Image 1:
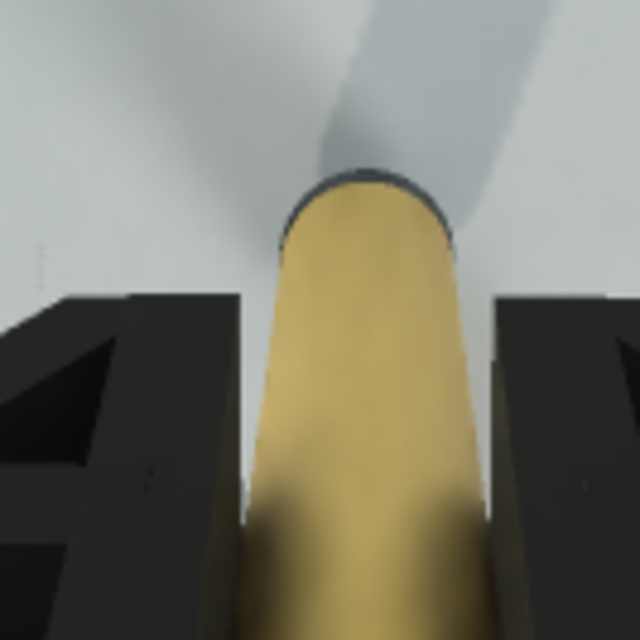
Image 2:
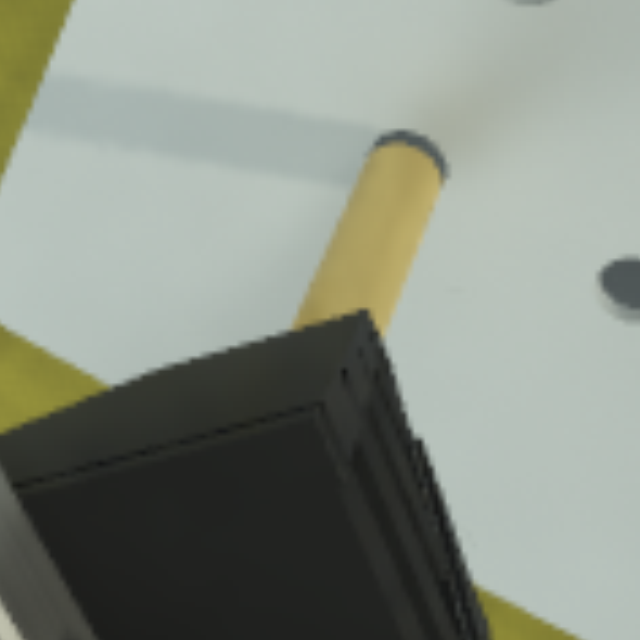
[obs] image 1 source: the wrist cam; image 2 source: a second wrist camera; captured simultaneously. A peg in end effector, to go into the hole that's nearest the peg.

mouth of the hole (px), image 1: (367, 257)
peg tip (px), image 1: (367, 268)
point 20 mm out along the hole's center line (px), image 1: (367, 378)
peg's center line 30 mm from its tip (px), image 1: (366, 509)
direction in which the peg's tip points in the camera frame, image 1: [0.01, 0.01, 1.00]
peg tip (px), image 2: (401, 178)
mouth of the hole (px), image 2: (406, 165)
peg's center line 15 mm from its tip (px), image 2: (359, 281)
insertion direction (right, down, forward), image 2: [0.36, -0.53, 0.77]
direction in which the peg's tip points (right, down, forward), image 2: [0.34, -0.53, 0.78]
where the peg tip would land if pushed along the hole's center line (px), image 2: (407, 165)
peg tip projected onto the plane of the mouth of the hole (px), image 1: (367, 258)

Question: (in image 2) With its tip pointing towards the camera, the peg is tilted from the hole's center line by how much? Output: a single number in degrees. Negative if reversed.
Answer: -1
